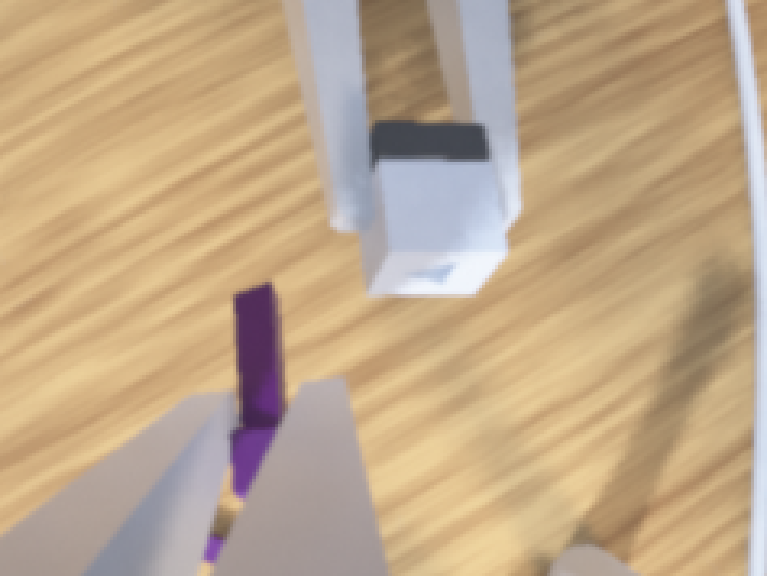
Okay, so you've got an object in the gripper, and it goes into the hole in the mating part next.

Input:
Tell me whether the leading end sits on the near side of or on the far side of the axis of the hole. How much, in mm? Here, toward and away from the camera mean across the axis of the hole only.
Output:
11.2 mm to the near side

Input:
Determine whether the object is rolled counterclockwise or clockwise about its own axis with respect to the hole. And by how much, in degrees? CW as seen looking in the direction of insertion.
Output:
Can't tell exactly from this view: probably between 10.0° counterclockwise and 41.0° counterclockwise. A closer look or another angle would help.

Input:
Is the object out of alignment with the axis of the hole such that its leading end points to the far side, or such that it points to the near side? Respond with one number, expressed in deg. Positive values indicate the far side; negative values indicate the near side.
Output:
0.0

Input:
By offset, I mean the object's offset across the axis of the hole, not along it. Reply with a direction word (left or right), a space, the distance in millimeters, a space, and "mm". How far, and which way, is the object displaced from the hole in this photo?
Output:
left 30.0 mm

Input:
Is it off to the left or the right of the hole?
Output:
left

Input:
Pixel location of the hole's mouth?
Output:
(434, 274)

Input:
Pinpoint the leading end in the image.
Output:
(261, 291)

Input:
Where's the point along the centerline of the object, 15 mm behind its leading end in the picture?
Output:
(266, 377)

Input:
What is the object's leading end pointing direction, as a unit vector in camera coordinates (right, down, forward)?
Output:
[-0.10, -0.93, 0.34]

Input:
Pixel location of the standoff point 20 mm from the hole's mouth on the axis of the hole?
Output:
(448, 381)

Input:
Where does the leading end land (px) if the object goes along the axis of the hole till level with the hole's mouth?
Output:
(259, 267)

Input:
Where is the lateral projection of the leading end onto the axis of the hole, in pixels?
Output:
(437, 297)

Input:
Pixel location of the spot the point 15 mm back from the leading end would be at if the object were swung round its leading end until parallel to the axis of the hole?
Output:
(266, 377)
